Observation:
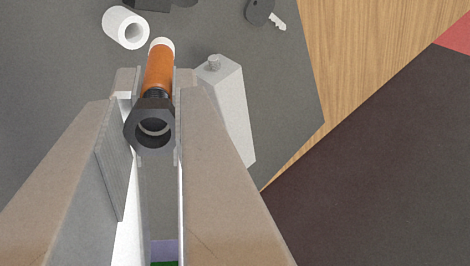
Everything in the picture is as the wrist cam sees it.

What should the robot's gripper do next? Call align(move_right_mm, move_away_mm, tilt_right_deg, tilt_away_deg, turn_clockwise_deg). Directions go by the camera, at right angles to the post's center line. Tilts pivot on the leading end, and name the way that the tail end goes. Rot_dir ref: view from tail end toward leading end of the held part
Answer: align(-0.2, 0.0, 0, 0, 0)
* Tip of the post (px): [153, 119]
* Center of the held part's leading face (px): [154, 120]
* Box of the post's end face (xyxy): [138, 105, 169, 132]
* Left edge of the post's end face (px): [138, 117]
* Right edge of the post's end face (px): [169, 121]
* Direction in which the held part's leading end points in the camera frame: [-0.13, -0.47, 0.87]
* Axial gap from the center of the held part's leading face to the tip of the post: 1 mm
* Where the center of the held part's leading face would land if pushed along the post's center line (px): [154, 119]
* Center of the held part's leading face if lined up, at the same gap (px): [153, 120]
